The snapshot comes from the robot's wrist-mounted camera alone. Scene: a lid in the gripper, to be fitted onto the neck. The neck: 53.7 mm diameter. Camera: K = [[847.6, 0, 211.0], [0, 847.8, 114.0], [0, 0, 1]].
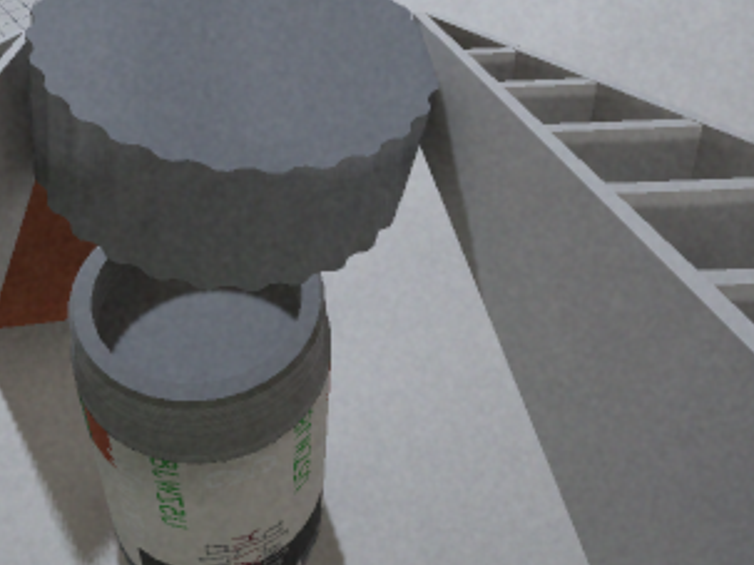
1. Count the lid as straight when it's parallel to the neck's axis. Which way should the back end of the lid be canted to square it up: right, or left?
It should be canted left.
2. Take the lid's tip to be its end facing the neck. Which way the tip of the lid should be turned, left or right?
It should be turned to the right.
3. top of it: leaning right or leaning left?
right
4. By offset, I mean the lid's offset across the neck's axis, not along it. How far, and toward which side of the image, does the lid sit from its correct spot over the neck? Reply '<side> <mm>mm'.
right 6.5mm
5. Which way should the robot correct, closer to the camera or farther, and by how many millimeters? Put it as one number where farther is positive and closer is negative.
+10.4 mm
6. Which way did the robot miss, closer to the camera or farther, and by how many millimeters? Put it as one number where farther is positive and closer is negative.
-10.4 mm
